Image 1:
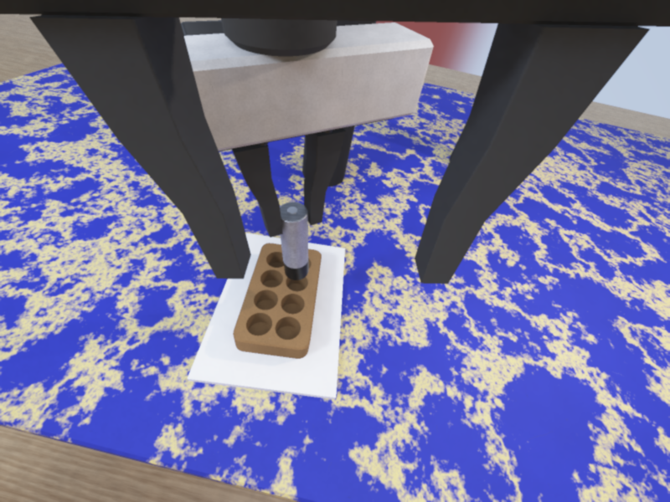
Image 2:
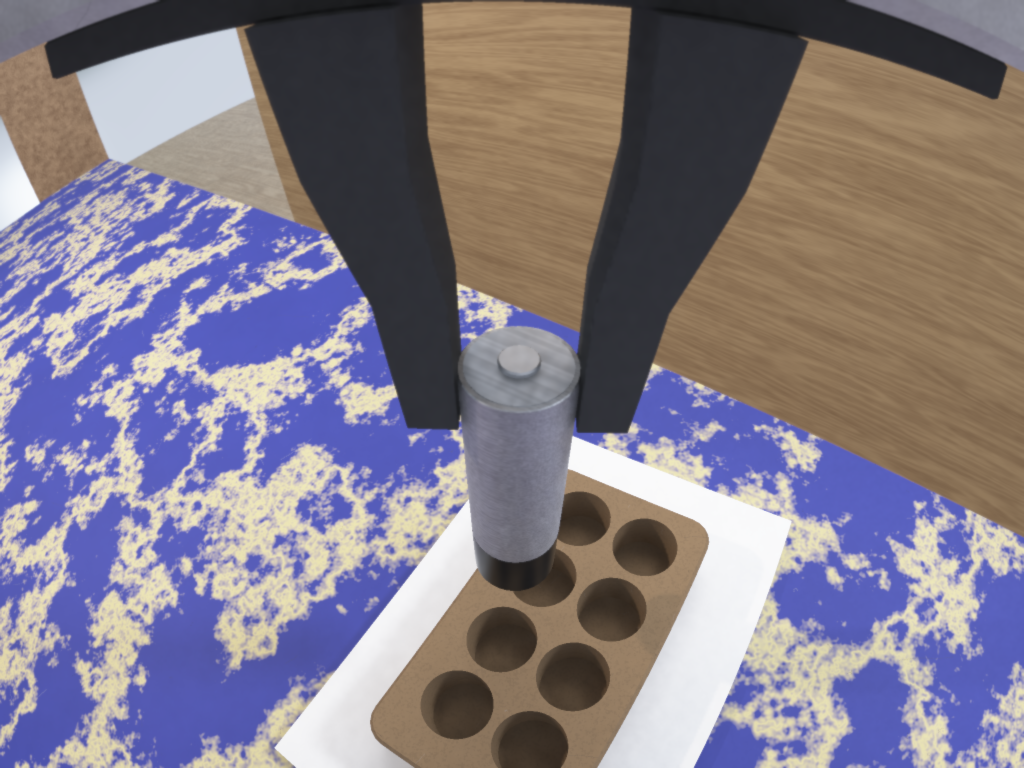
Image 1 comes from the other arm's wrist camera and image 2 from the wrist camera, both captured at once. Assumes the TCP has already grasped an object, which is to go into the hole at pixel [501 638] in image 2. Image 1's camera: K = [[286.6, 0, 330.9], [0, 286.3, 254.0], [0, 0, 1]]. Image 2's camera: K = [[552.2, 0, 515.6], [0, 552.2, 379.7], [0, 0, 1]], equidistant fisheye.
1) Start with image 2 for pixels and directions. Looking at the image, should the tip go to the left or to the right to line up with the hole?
left

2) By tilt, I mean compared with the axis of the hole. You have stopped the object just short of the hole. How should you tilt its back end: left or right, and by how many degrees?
Left, 6°

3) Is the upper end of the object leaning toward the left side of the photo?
No

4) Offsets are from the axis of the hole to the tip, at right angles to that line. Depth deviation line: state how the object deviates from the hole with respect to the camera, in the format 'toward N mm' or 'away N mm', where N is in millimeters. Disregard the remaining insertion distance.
away 9.4 mm

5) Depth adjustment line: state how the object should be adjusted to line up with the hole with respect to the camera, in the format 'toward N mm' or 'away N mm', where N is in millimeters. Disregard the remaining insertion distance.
toward 9.4 mm
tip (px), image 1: [296, 270]
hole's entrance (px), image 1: [297, 282]
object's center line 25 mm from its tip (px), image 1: [295, 252]
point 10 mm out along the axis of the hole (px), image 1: [297, 276]
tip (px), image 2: [514, 556]
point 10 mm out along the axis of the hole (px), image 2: [497, 628]
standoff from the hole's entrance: 3.58 cm
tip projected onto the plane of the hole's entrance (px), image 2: [525, 604]
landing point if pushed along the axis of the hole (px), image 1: [294, 293]

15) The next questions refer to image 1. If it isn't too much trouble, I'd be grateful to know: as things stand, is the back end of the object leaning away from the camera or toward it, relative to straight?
Toward

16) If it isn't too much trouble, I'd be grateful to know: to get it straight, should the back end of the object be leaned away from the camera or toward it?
Away
